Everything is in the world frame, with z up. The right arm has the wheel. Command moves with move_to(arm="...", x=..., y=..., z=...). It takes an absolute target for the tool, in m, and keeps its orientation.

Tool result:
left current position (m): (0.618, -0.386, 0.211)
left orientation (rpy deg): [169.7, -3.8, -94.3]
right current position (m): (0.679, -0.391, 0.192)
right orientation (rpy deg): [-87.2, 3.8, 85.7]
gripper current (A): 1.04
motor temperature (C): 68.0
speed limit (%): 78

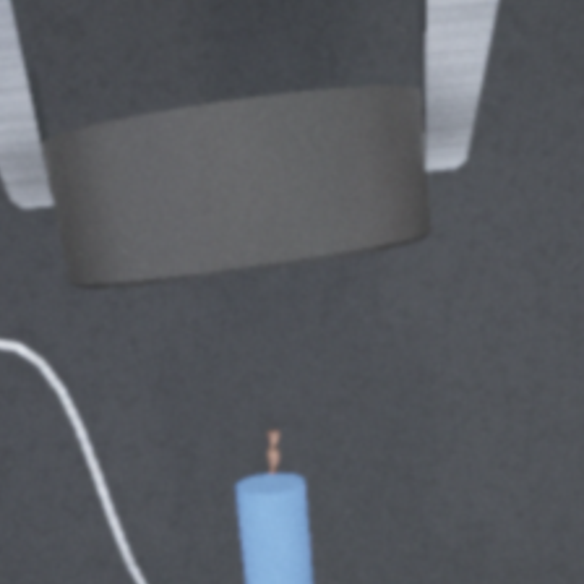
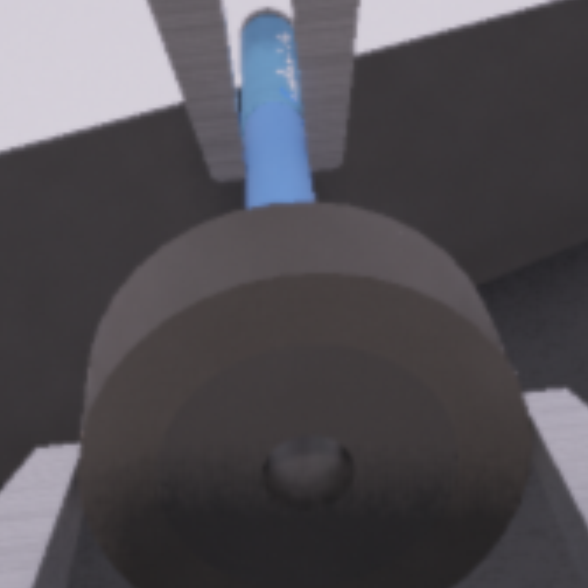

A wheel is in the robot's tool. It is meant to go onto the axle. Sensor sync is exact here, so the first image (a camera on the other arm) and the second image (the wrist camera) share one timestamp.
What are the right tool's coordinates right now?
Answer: (0.679, -0.391, 0.192)
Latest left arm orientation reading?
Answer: [169.7, -3.8, -94.3]
